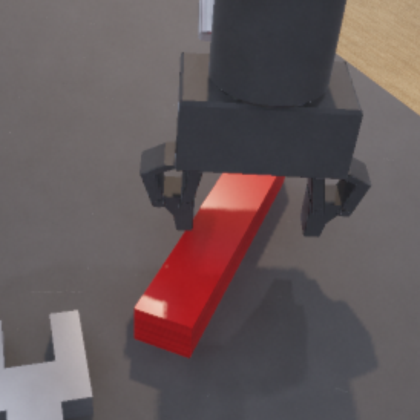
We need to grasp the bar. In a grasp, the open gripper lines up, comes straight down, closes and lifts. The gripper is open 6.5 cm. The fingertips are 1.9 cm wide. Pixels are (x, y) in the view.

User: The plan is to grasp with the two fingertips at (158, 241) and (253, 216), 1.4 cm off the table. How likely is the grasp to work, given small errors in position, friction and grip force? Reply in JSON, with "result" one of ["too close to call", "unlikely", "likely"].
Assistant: {"result": "unlikely"}
